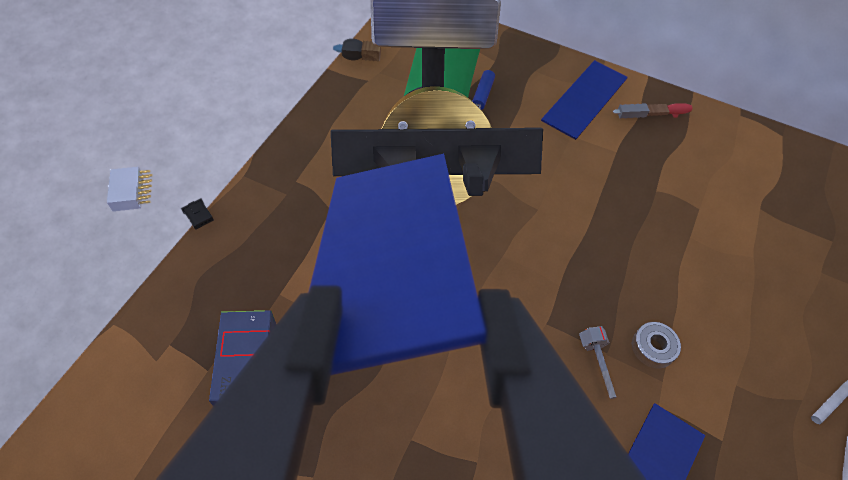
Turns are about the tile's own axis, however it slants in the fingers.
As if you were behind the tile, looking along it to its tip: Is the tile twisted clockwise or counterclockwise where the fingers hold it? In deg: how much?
14° counterclockwise

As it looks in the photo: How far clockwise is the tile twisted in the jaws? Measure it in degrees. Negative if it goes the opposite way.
-14

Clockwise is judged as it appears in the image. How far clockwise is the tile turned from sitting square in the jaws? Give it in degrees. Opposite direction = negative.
-14

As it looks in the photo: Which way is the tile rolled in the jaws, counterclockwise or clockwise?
Counterclockwise
